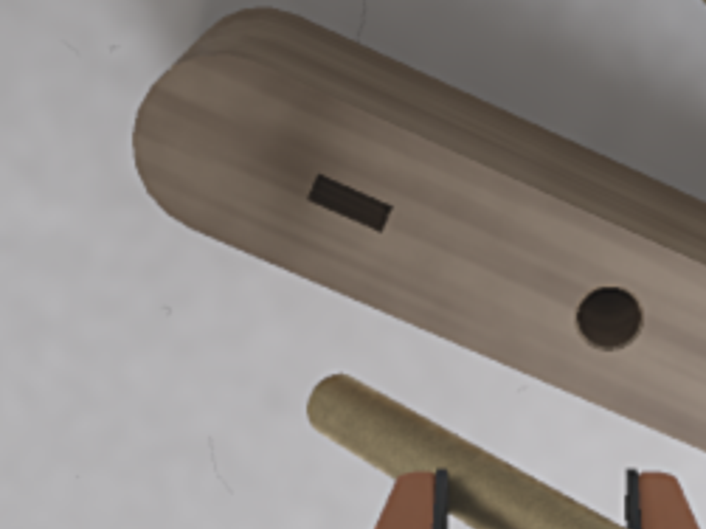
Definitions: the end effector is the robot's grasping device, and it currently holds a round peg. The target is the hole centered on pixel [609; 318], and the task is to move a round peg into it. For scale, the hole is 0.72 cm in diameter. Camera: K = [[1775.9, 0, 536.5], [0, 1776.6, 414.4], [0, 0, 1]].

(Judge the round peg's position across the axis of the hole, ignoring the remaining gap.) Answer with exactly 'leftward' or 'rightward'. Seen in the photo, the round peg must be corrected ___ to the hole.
rightward
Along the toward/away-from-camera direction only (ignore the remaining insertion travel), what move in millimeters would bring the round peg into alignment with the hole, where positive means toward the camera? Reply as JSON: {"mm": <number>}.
{"mm": 5.9}
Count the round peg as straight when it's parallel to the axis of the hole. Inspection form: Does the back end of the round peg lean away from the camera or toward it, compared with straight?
The back end leans 6° toward the camera.
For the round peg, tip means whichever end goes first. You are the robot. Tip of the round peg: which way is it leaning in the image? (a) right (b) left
b
